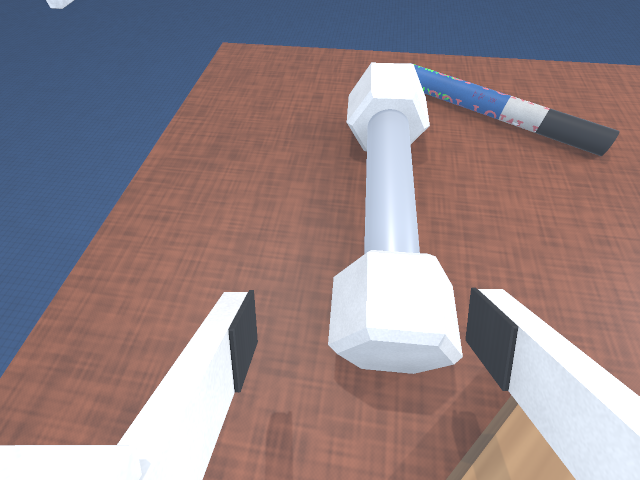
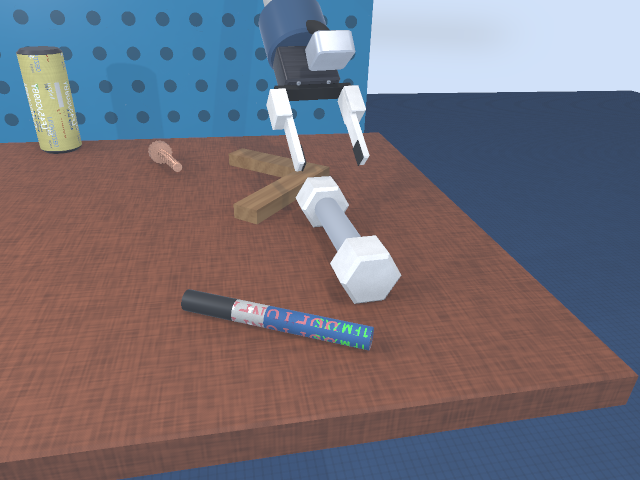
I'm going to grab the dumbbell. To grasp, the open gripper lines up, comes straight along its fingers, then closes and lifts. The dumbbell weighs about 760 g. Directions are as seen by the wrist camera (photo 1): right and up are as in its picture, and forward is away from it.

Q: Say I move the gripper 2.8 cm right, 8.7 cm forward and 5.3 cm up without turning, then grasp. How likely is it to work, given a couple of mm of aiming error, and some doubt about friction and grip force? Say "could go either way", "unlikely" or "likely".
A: likely

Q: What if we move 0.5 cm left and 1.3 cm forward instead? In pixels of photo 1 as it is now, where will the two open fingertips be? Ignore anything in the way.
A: (250, 308) and (436, 306)

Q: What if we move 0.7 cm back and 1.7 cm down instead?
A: (251, 383) and (478, 381)

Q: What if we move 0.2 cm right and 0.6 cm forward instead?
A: (265, 311) and (463, 309)
